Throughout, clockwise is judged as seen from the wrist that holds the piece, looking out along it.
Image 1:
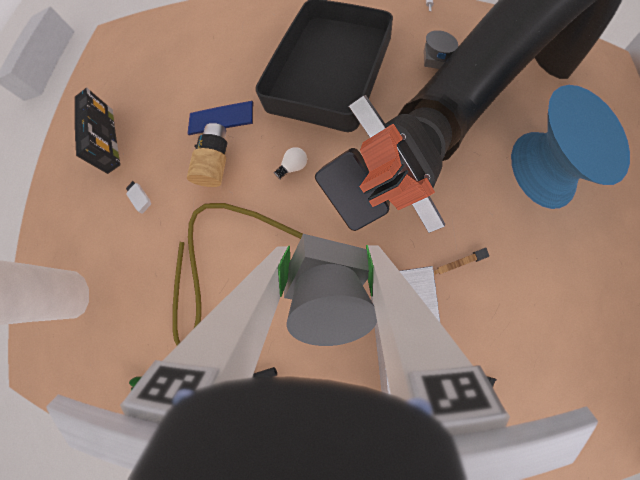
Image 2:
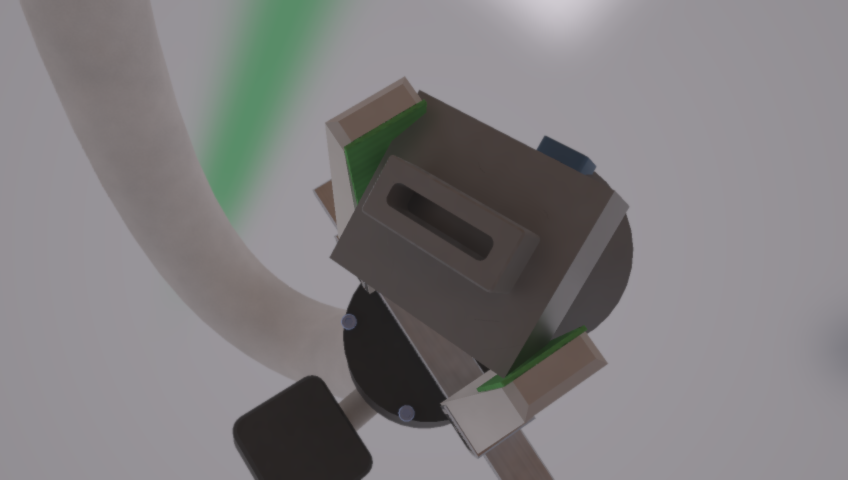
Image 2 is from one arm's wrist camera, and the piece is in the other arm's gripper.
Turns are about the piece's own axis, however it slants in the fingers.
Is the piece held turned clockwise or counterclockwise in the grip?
clockwise

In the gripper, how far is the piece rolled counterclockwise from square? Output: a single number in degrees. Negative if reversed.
-25

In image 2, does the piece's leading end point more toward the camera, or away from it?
toward
